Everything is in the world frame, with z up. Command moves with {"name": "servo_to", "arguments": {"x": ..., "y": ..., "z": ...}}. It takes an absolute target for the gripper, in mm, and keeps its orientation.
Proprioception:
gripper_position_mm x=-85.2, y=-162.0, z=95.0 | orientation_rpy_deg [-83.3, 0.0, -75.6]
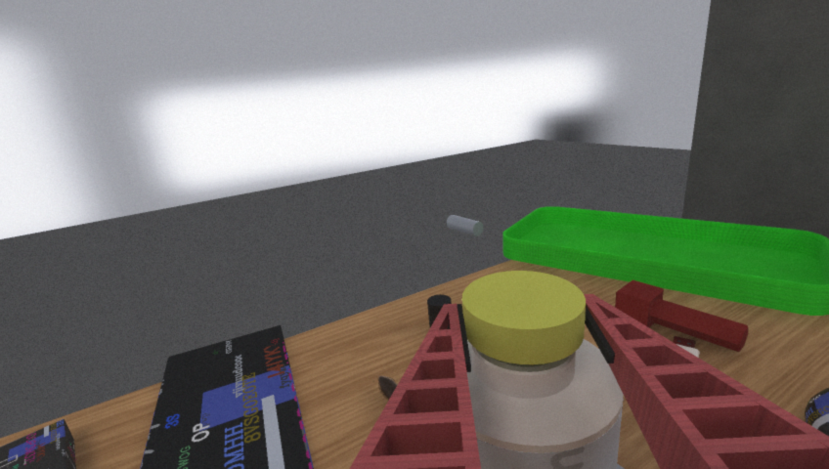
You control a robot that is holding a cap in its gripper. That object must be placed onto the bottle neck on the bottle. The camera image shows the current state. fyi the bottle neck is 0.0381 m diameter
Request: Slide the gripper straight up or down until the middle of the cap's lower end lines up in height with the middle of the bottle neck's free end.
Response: {"name": "servo_to", "arguments": {"x": -85.2, "y": -162.0, "z": 89.7}}
